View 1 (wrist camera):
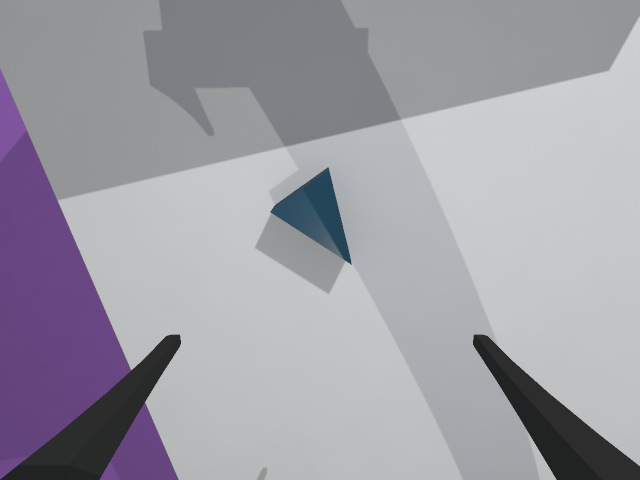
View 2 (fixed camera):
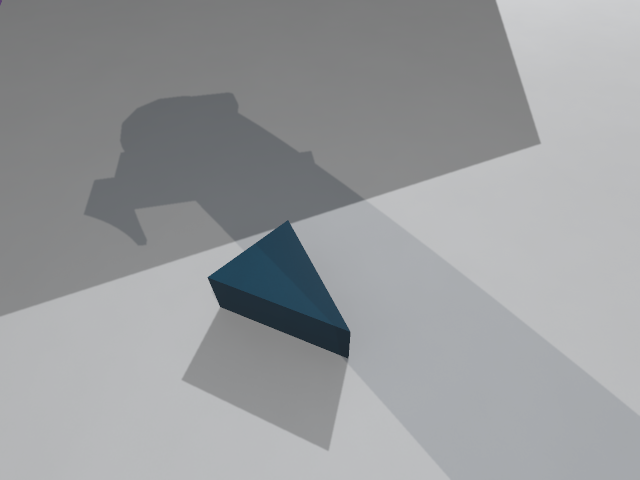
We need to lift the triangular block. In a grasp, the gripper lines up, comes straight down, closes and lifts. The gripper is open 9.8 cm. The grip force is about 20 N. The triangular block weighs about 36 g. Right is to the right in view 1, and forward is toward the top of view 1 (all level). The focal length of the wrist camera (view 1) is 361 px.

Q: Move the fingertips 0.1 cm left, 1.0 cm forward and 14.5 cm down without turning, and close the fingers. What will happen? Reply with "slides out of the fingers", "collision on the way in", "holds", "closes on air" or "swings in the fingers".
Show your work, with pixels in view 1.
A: Open fingertips: (255, 216) and (392, 216)
Their height above the table: 1.6 cm
Way in: clear.
The fingers overlap it by 1.0 cm from their tips.
Width at the pads: 3.5 cm
Once gripped, the pads press on it about 20° from head-on.
Weight: about 36 g
Center of mass: (317, 213), 0.5 cm horizontally from the middle of where it's gripped
The pads can hold that.
Answer: holds
